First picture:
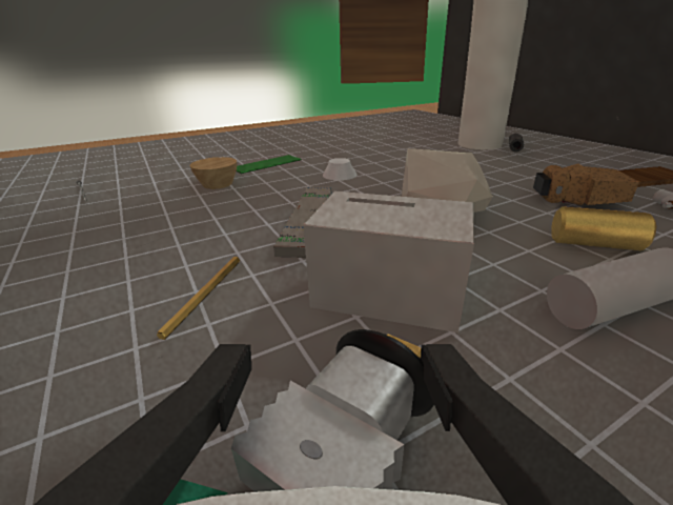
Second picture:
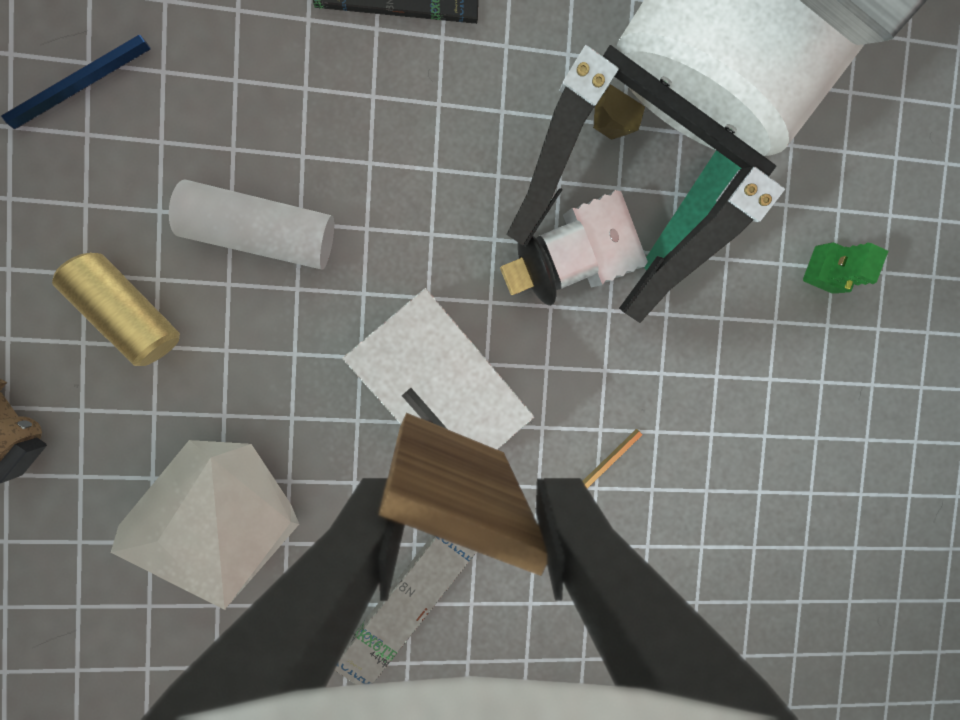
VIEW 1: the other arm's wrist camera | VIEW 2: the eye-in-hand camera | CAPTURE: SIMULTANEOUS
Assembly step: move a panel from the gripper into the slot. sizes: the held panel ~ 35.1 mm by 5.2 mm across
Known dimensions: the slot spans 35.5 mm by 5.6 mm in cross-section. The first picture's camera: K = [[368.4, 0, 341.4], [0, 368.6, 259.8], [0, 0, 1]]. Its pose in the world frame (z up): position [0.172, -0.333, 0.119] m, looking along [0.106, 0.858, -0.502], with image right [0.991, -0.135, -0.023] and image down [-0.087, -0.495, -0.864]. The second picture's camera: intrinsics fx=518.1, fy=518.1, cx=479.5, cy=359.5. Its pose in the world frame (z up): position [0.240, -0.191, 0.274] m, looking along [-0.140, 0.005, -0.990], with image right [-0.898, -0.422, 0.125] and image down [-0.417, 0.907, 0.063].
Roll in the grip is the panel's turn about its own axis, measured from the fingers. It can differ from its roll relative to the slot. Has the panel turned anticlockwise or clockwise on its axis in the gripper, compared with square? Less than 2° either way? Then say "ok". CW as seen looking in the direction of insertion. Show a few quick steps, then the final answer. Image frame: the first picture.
Across its tip, its midline runs from [341, 83] to [421, 81]
Square in the fingers, that would run from [348, 83] to [412, 81]
So it's rolled about 24° clockwise
Final answer: Clockwise
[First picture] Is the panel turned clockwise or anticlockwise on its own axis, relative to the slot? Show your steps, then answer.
Across its tip, its midline runs from [341, 83] to [421, 81]
Matched to the slot, that would run from [343, 83] to [423, 81]
So it's rolled about 26° anticlockwise
Final answer: Anticlockwise
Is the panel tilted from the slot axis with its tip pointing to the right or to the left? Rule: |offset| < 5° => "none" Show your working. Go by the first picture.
Tip at [382, 82]
20 mm back along its center line: [383, 27]
If it were straight, that would be at [383, 27]
The difference has a component of 0.5 px to the left
At about 2.5 px/mm, that's 0.5 / 2.5 = 0.2 mm
Its tail end leans asin(0.2 / 20) = 1° that way, so its tip points to the right
Final answer: none
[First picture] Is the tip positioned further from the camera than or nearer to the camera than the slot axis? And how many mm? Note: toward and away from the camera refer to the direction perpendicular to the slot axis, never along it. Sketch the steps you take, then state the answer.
Tip at [382, 82], slot at [380, 202]
Gap along the axis ≈ 56.8 mm
Pushed straight in, it lands at [378, 206]
Its miss has a component of 4.5 px nearer to the camera
Scale that way ≈ 0.72 px/mm
Offset = 4.5 / 0.72 = 6.2 mm
Final answer: Nearer, 6.2 mm
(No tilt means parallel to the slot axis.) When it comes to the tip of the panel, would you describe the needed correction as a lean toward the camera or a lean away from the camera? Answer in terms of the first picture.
Away
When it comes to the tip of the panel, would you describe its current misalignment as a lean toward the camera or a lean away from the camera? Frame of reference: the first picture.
Toward
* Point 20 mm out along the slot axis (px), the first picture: [381, 163]
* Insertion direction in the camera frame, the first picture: [0.02, 0.86, 0.50]
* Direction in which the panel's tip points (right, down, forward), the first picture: [0.03, 0.89, 0.45]
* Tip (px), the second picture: [452, 439]
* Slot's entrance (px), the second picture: [432, 421]
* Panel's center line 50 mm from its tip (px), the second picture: [461, 496]
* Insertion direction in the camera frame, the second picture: [-0.13, -0.06, 0.99]
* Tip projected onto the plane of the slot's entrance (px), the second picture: [443, 411]
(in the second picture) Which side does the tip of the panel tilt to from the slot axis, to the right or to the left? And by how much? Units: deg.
Right, 2°
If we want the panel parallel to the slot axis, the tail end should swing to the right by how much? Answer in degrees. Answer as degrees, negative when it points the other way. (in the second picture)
+2
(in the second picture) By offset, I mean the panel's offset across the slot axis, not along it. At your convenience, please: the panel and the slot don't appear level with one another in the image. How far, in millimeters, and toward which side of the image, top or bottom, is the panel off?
Toward the top, 4.4 mm
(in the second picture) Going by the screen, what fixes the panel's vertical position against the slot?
Bring it lower
